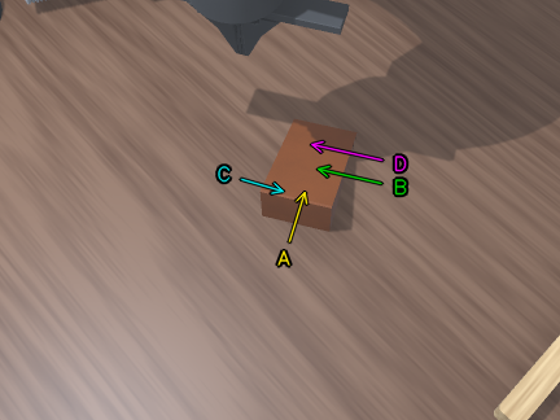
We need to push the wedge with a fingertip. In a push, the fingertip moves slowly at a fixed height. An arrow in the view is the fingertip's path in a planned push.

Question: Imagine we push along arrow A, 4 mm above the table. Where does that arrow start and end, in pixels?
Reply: From [289, 241] to [304, 192]

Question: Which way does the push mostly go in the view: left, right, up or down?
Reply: up

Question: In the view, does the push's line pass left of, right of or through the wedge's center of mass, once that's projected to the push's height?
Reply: Through it

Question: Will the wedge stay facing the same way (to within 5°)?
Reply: Yes.
